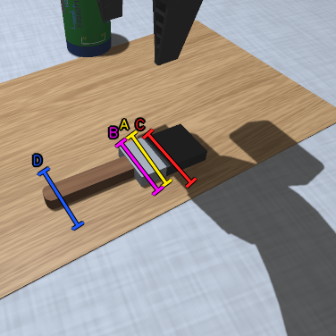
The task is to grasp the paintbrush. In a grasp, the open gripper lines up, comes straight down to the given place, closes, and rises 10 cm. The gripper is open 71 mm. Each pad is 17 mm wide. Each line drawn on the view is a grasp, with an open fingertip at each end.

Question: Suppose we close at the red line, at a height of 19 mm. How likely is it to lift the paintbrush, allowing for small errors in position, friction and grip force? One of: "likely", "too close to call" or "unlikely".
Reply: unlikely
